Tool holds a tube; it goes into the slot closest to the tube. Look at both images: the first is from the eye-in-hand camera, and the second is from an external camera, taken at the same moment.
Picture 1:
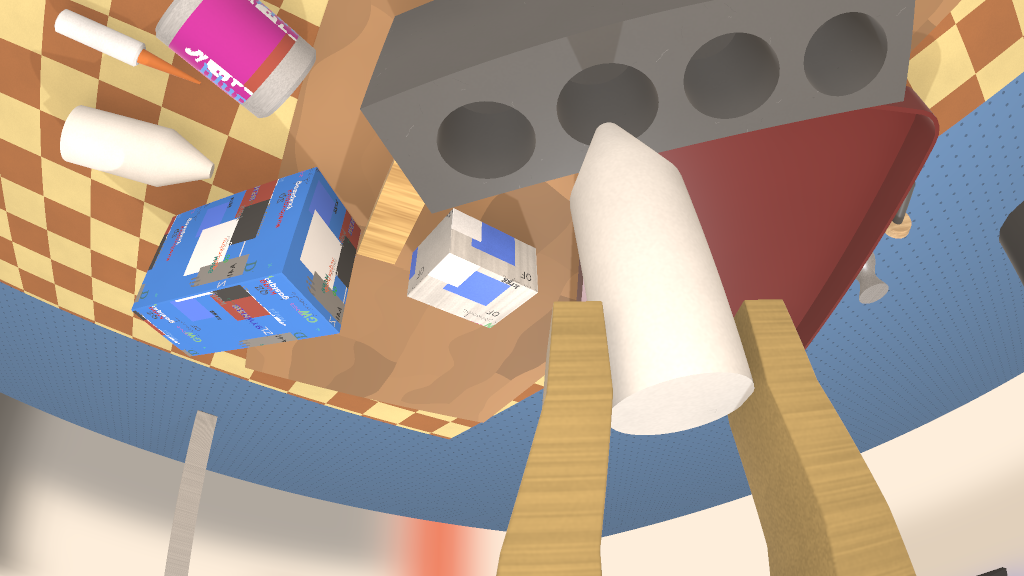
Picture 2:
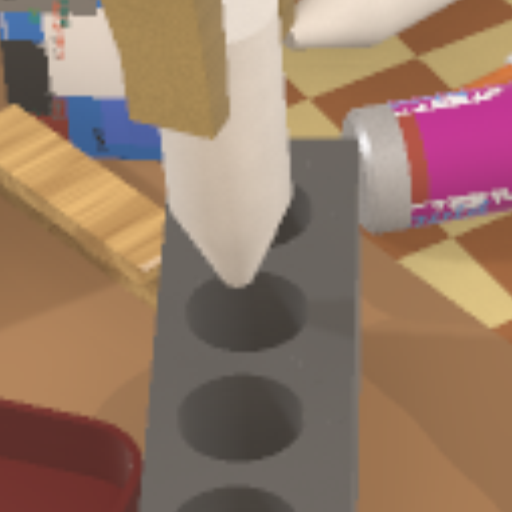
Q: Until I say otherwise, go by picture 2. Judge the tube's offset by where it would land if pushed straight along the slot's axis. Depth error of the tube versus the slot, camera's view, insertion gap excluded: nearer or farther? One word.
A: farther

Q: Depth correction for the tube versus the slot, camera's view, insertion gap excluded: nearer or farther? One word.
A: nearer

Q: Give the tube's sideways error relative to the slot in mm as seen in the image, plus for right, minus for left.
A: -1.7 mm

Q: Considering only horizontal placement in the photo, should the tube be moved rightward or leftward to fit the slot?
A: It should be moved rightward.

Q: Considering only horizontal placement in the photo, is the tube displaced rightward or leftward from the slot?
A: It's displaced leftward.

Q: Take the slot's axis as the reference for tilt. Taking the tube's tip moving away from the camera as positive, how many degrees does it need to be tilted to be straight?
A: -3°

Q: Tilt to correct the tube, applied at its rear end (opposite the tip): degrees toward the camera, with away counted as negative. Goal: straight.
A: -3°

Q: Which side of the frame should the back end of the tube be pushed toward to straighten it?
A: Right

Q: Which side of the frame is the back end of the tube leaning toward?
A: Left

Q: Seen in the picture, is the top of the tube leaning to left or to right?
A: left
